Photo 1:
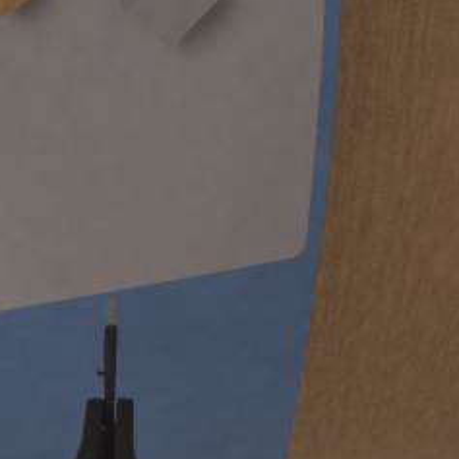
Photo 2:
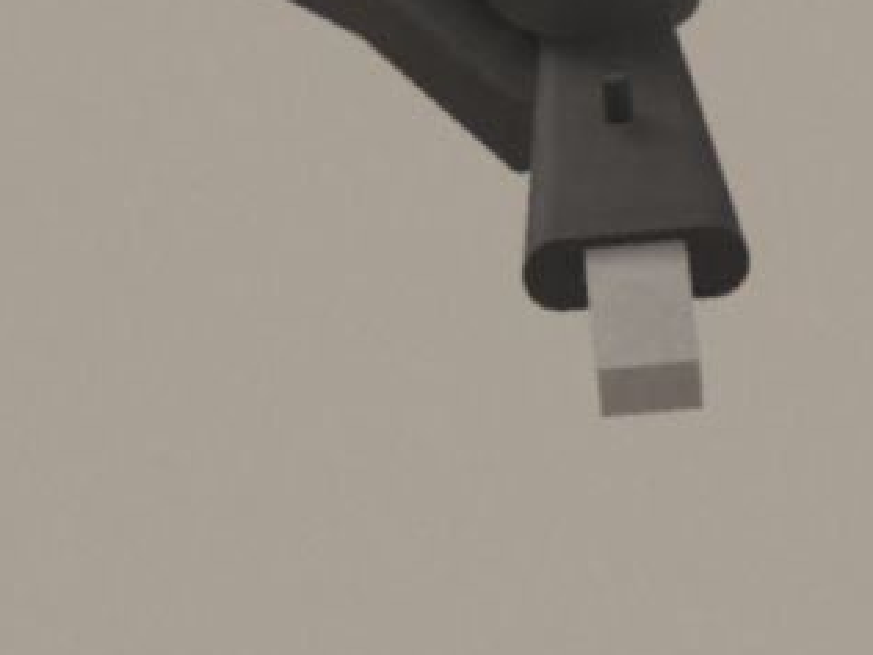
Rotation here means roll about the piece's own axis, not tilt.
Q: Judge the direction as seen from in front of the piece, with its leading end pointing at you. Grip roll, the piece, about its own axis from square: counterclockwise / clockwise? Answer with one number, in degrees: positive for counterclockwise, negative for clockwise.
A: 6
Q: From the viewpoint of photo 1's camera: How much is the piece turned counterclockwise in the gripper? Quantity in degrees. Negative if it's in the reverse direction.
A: -6
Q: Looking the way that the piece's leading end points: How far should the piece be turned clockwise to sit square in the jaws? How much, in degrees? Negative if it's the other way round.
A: -6
